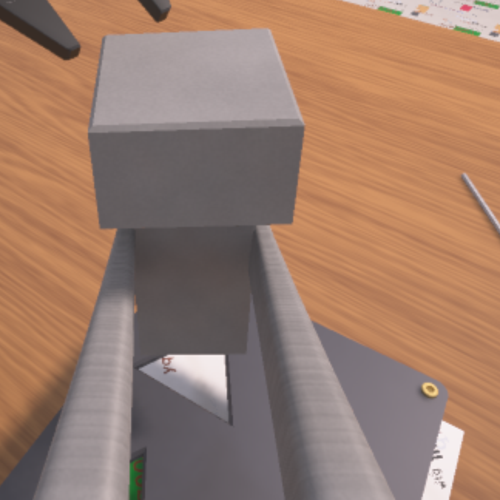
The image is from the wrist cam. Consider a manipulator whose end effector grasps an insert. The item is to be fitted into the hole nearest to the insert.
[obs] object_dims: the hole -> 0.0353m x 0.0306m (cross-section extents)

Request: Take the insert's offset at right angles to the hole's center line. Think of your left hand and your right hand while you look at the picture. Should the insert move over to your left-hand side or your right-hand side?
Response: It should move over to the right-hand side.
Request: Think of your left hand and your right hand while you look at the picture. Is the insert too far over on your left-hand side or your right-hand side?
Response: It's too far over on the left-hand side.
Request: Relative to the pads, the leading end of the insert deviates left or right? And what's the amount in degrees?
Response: 2.7° right
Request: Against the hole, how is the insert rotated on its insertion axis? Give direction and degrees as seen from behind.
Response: Anticlockwise 32.0°
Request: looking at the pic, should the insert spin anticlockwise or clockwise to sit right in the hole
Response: clockwise
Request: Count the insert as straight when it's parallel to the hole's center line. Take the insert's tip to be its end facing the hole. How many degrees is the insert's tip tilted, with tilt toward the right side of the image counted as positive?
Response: 2.9°
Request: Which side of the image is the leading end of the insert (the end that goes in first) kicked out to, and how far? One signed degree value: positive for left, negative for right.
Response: -2.9°
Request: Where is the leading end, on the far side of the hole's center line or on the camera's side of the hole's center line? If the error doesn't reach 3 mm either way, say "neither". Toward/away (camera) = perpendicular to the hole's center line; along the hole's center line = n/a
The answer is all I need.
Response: camera's side
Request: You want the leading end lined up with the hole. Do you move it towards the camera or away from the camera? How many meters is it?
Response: 0.005 m away
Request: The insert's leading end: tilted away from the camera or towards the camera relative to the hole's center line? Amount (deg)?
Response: 1.3° towards
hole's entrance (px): [195, 368]
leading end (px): [191, 329]
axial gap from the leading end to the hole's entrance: 0.029 m
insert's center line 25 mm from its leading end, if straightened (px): [195, 274]
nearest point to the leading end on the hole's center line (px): [200, 314]
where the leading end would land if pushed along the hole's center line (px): [187, 382]
